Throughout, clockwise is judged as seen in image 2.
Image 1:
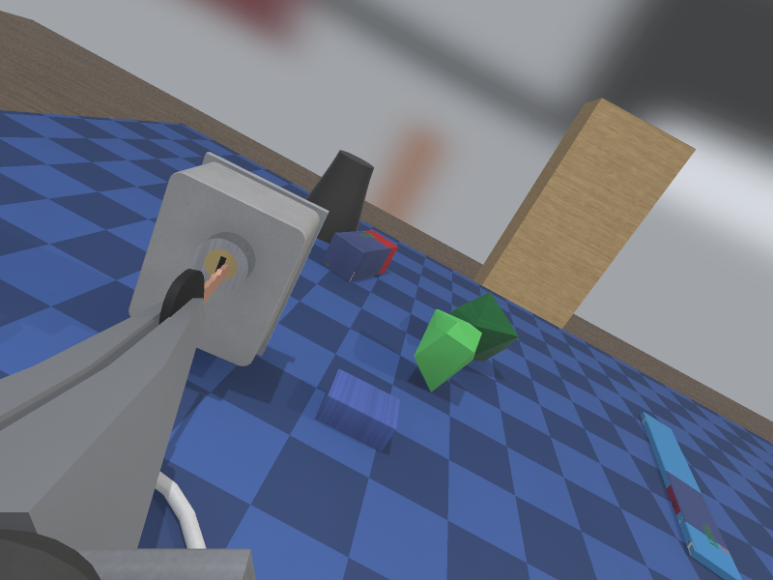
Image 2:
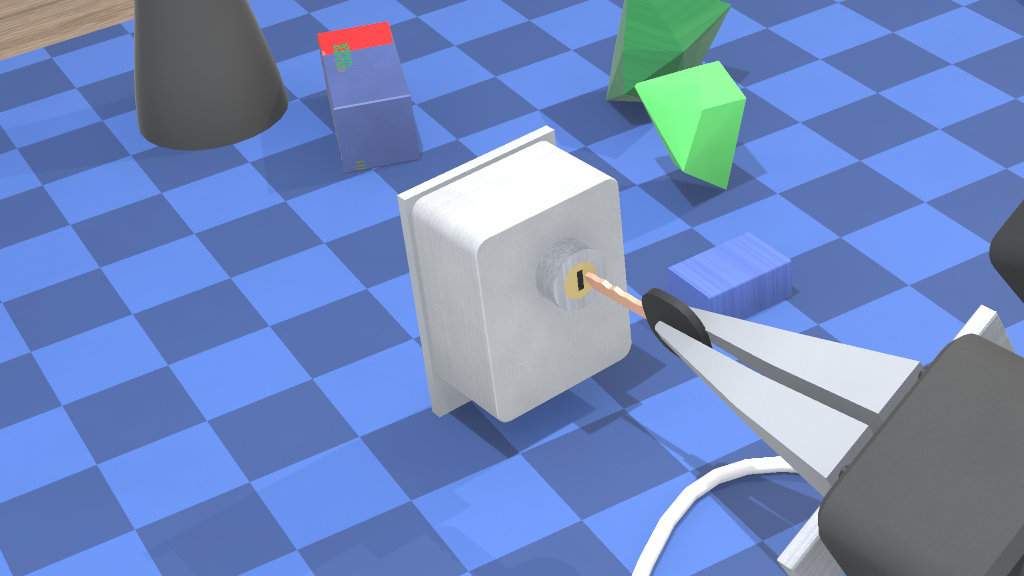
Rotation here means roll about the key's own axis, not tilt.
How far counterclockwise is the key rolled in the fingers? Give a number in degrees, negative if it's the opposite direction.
-13
